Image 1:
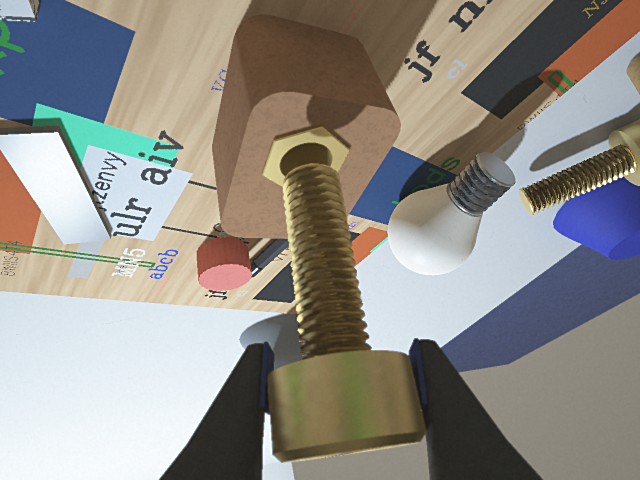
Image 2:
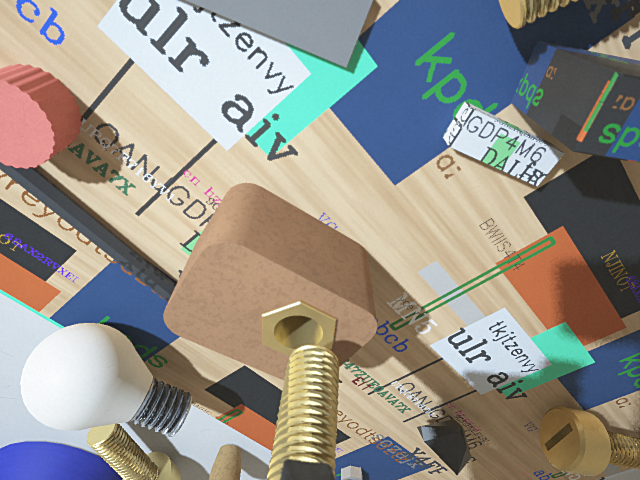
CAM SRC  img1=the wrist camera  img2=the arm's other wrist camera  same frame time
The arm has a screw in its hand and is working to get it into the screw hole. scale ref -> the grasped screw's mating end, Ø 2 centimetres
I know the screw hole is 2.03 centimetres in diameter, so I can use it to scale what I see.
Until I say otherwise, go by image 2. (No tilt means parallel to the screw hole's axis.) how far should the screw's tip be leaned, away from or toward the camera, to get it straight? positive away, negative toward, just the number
-6°
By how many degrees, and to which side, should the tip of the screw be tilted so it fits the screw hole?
3° to the left
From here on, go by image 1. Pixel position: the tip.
[311, 180]
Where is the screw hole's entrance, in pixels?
[306, 163]
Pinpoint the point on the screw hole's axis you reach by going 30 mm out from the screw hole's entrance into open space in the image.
[324, 227]
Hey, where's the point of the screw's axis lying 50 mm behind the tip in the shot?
[331, 322]
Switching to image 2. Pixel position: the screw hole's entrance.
[298, 333]
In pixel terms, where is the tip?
[313, 362]
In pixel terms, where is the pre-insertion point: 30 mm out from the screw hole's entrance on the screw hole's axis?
[293, 397]
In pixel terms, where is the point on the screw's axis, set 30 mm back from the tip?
[306, 432]
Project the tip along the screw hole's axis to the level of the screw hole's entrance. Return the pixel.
[314, 333]
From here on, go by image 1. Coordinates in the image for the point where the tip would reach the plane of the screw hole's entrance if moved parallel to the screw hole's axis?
[302, 150]
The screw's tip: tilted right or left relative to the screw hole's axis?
right
